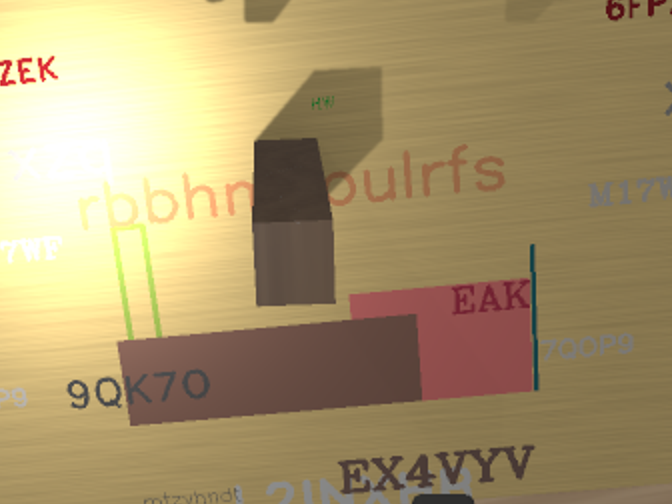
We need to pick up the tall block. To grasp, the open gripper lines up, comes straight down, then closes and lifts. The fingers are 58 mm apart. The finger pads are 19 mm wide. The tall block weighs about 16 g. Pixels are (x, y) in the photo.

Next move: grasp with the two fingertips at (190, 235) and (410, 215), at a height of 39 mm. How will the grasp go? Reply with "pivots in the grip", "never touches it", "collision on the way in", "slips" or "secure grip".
secure grip
